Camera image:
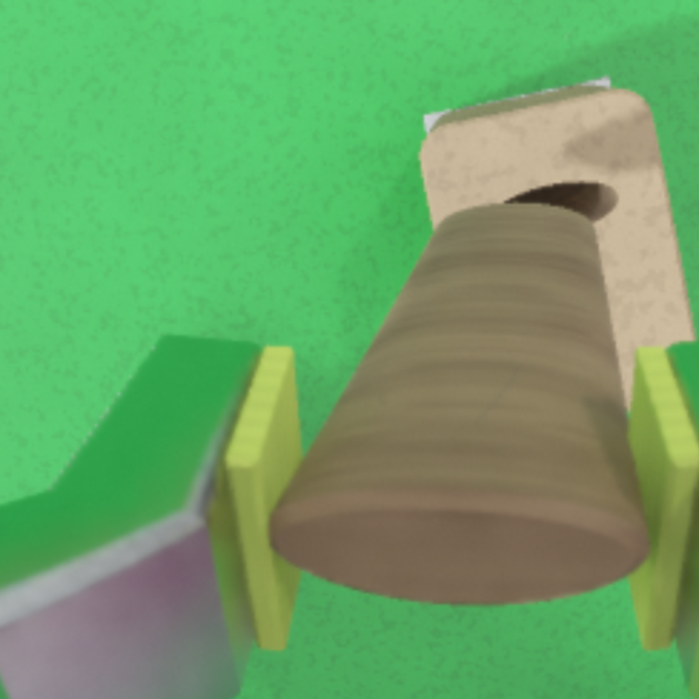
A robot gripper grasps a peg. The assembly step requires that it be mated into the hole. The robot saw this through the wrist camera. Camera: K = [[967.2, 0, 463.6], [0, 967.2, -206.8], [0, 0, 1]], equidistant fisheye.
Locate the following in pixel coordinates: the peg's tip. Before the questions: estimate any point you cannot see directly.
x=515, y=230

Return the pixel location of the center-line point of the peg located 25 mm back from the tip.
x=509, y=266

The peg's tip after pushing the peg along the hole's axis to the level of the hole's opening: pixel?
x=506, y=200

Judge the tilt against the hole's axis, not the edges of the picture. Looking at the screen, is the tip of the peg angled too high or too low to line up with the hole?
Too high

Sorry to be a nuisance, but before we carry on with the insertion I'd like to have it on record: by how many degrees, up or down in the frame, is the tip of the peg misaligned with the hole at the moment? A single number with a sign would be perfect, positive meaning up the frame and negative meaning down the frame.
+3.4°

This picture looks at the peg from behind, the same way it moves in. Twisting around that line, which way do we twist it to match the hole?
Counterclockwise.

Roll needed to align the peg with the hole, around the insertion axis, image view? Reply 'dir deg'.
ccw 11.0

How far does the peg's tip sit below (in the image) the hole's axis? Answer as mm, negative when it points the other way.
-2

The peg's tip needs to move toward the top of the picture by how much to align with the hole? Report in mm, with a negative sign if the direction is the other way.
-2

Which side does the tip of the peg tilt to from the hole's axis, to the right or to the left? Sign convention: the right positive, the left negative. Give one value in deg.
5.3

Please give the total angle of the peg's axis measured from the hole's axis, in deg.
6.3
